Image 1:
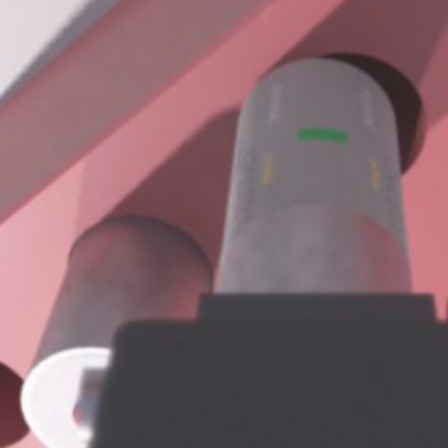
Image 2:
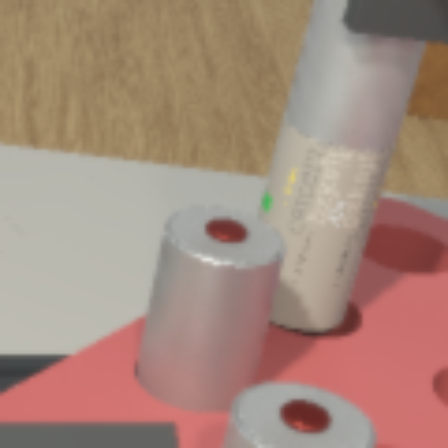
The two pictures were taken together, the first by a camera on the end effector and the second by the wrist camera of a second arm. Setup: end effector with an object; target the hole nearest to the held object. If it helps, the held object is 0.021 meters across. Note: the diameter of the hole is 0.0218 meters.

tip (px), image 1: (317, 130)
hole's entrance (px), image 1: (346, 126)
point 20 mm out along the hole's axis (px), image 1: (340, 207)
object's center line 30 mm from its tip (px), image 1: (315, 250)
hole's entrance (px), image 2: (307, 308)
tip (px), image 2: (290, 305)
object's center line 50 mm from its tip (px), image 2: (358, 61)
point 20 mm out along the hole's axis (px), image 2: (330, 217)
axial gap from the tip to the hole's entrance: 0.8 mm
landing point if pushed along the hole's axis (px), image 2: (289, 308)
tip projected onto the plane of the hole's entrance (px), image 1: (317, 127)
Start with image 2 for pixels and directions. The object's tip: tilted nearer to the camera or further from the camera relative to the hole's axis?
nearer
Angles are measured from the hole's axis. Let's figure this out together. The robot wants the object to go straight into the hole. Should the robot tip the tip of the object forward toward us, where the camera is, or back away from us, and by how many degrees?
Back away from us, 3.3 degrees.
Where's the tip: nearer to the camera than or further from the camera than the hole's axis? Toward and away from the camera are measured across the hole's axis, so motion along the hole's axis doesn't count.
nearer
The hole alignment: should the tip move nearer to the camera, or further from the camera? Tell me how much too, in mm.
further, 1.8 mm
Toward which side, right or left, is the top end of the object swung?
right
